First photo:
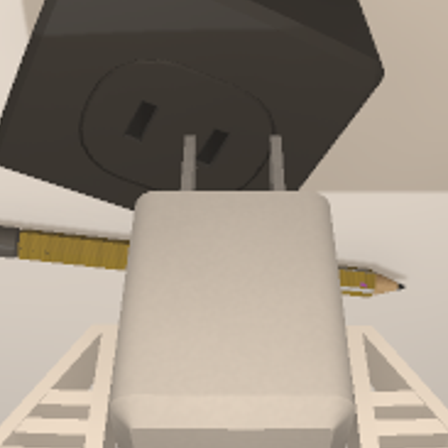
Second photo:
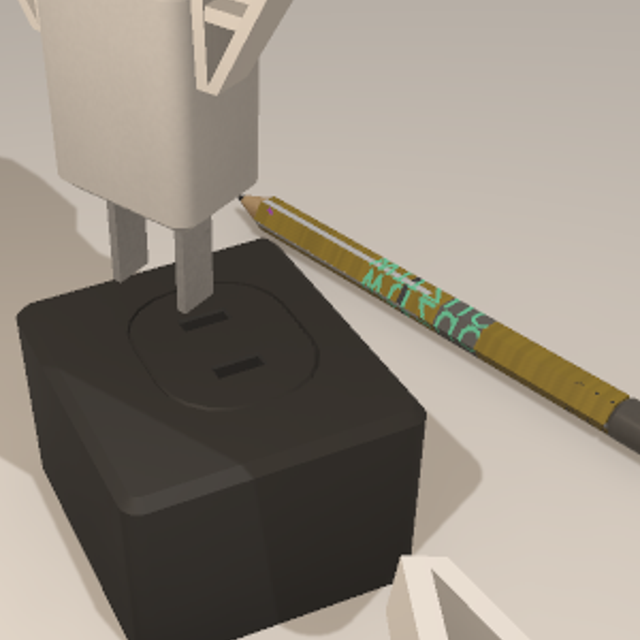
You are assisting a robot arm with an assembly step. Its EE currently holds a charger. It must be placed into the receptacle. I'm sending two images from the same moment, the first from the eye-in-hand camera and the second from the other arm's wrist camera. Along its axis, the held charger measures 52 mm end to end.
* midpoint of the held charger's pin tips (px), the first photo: (232, 151)
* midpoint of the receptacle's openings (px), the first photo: (177, 135)
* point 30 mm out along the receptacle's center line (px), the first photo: (171, 273)
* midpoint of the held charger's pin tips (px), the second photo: (162, 288)
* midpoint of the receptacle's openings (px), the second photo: (221, 341)
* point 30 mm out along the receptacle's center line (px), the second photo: (214, 162)
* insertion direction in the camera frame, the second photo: [0.08, 0.73, 0.68]
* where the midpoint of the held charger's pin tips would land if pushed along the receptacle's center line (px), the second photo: (166, 329)
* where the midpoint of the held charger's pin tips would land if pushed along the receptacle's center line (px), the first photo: (231, 121)
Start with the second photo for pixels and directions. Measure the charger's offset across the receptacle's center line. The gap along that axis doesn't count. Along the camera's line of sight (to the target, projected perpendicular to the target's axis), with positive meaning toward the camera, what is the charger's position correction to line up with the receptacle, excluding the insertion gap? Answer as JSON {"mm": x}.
{"mm": 3.9}
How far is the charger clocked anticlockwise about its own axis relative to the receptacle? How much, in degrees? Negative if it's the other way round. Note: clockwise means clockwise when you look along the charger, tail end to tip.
27
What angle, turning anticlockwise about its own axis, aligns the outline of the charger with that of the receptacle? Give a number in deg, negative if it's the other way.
-27
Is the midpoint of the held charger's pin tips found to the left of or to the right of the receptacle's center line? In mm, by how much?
left, 8.3 mm
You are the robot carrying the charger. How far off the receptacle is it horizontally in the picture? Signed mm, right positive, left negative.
-8.3 mm
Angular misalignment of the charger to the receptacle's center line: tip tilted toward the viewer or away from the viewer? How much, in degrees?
away, 2°
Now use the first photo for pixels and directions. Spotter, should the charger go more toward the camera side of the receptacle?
No
